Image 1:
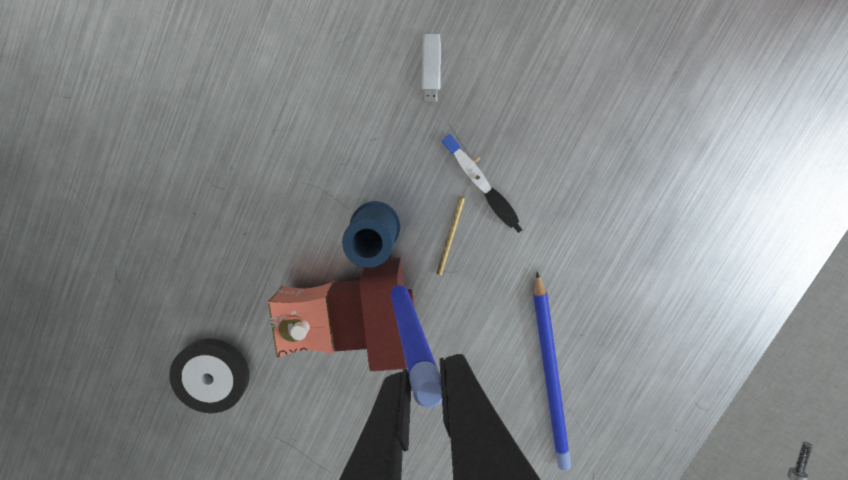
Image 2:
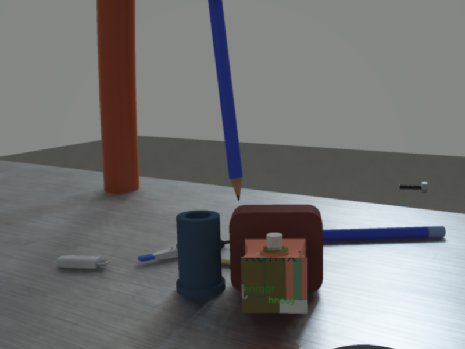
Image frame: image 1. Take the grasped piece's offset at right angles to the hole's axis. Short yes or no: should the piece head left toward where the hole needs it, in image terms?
Yes

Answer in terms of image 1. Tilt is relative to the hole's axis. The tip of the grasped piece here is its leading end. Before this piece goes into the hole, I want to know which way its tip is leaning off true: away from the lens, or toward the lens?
Away from the lens

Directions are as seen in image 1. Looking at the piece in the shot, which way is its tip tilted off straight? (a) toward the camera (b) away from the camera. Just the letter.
b

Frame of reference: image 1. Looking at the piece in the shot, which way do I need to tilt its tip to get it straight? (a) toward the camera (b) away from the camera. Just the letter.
a

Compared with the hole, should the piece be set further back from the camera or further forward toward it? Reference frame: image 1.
Further forward

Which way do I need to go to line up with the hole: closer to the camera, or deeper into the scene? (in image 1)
Closer to the camera.

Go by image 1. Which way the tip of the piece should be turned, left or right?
It should be turned to the right.
